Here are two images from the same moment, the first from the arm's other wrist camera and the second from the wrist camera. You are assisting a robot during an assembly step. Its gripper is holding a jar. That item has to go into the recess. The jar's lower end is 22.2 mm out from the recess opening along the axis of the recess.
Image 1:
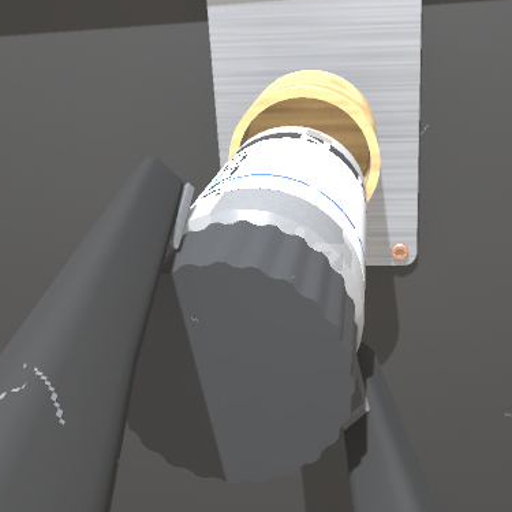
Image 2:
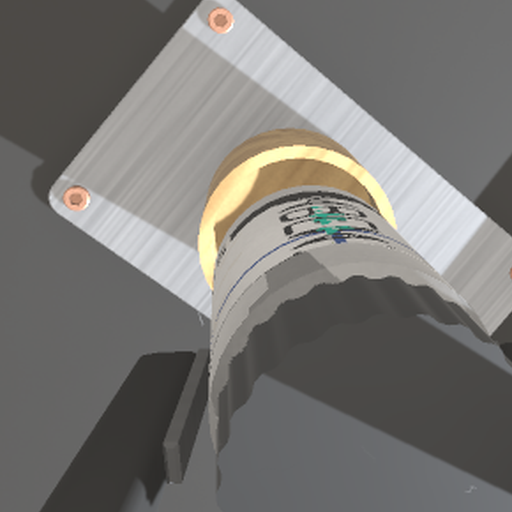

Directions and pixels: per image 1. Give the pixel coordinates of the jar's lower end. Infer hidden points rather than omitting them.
(294, 194)

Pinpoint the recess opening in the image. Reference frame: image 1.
(303, 163)

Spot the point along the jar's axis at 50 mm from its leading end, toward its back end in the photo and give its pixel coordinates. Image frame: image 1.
(249, 315)

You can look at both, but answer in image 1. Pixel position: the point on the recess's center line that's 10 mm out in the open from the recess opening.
(300, 175)

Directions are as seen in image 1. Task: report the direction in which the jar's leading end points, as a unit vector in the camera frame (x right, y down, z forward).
[0.11, -0.29, 0.95]

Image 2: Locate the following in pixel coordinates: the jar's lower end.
(309, 275)

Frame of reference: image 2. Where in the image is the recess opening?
(300, 243)

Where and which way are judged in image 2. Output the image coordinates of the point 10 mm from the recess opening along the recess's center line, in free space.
(304, 257)

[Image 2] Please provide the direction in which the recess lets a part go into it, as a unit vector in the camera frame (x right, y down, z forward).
[-0.20, -0.24, 0.95]

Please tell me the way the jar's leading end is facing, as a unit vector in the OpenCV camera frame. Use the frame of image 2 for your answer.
[-0.23, -0.22, 0.95]

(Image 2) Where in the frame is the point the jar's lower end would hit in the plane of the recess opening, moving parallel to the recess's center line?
(300, 242)

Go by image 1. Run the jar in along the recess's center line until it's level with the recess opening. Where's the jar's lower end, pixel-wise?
(302, 164)

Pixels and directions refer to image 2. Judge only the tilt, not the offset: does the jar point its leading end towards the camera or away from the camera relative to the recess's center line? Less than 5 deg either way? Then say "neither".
neither

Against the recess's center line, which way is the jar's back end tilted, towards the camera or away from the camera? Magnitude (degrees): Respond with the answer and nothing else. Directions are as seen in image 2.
towards, 0.7 deg

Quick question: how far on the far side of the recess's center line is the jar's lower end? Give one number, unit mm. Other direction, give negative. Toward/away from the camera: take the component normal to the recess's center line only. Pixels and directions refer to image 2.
0

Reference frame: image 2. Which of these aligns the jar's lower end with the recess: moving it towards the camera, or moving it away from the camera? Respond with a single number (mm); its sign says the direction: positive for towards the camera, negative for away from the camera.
0

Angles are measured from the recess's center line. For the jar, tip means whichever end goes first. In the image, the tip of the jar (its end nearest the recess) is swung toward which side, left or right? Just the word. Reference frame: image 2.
left

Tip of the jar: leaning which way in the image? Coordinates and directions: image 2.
Left
